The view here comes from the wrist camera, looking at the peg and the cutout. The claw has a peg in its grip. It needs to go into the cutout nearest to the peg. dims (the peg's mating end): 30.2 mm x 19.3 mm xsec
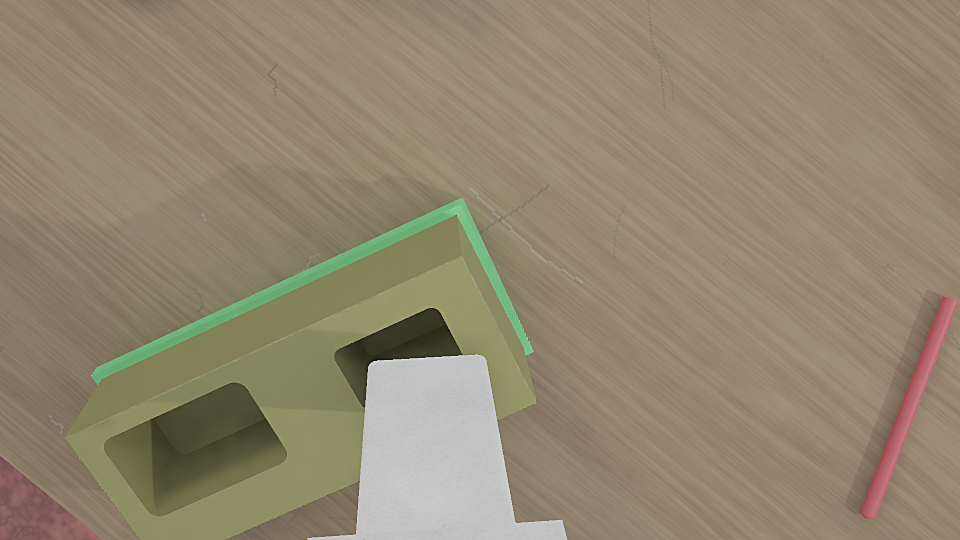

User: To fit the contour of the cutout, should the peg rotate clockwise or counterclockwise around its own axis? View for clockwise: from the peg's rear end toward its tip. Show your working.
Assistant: Across its tip, its midline runs from [372, 394] to [485, 386]
Matched to the cutout, that would run from [378, 413] to [480, 367]
So it's rolled about 23° clockwise
So: counterclockwise

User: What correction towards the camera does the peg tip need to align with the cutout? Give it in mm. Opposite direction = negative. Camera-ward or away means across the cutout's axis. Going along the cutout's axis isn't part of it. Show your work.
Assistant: Tip at [428, 390], cutout at [400, 359]
Gap along the axis ≈ 6.5 mm
Pushed straight in, it lands at [428, 378]
Its miss has a component of 19.5 px farther from the camera
Scale that way ≈ 3.41 px/mm
Offset = 19.5 / 3.41 = 5.7 mm
So: 5.7

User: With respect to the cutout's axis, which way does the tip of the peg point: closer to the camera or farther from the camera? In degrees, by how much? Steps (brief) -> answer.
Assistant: If it were straight, the peg would be seen about 29° from end-on
It's seen about 28° from end-on
Its rear end leans 29 - 28 = 1° closer to the camera, so its tip points farther from the camera
So: farther, 1°
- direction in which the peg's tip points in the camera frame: [-0.08, -0.35, 0.93]
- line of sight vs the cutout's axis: 27°
